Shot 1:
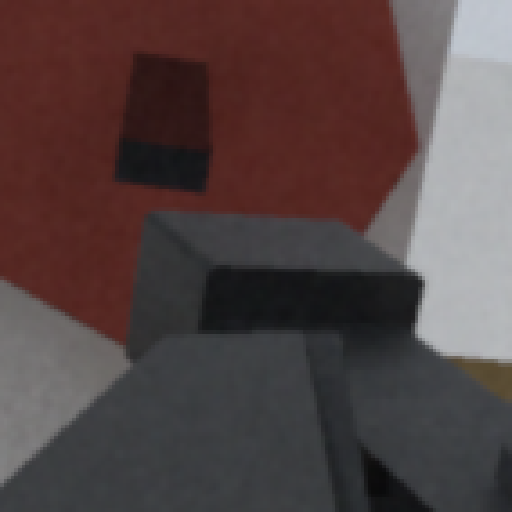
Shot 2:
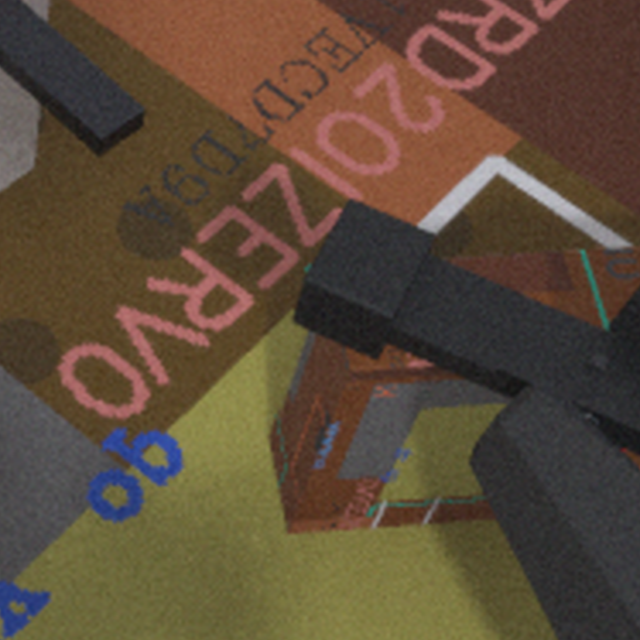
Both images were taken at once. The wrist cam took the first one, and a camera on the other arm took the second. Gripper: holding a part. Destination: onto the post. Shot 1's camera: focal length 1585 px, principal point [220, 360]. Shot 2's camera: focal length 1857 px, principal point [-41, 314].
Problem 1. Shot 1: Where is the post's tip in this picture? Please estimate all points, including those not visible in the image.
[162, 166]

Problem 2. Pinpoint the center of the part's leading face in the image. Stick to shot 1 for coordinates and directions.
[234, 289]

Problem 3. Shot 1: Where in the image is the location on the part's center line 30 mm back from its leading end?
[445, 475]

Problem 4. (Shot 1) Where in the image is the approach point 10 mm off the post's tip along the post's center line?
[160, 196]

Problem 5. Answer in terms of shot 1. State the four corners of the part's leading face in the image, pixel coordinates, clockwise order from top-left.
[143, 208], [345, 219], [319, 364], [121, 361]

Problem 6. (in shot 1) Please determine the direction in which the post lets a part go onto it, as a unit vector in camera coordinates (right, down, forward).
[-0.02, -0.36, 0.93]

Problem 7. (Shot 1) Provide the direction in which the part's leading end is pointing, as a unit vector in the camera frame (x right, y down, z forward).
[-0.36, -0.36, 0.86]

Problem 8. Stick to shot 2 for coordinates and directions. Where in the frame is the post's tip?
[122, 133]

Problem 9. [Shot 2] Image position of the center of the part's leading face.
[320, 260]

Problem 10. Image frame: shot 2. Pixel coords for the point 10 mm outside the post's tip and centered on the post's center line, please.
[173, 179]

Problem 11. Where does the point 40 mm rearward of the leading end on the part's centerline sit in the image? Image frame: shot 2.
[618, 390]

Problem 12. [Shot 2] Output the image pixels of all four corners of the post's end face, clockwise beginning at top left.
[101, 139], [145, 108], [142, 126], [99, 157]

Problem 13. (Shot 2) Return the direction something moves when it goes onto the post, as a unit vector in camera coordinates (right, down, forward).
[-0.65, -0.65, 0.40]

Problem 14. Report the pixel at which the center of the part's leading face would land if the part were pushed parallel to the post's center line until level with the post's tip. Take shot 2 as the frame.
[152, 112]

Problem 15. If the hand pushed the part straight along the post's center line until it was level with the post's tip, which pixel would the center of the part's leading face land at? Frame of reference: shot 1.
[225, 175]

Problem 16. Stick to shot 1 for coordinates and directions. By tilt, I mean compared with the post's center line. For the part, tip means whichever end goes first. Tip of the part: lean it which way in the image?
Right

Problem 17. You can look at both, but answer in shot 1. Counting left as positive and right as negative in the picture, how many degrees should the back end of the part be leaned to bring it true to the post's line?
20°

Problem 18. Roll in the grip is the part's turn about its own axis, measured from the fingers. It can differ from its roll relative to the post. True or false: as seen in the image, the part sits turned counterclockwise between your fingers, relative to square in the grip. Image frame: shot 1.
False

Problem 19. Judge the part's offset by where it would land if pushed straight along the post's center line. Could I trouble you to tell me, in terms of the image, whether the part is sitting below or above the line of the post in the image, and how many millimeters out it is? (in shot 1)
Below, 0.8 mm

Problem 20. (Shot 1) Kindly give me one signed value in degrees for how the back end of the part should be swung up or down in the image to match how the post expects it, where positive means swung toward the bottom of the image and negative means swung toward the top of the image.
-2°

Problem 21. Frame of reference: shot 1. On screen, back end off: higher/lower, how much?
Lower, 2°
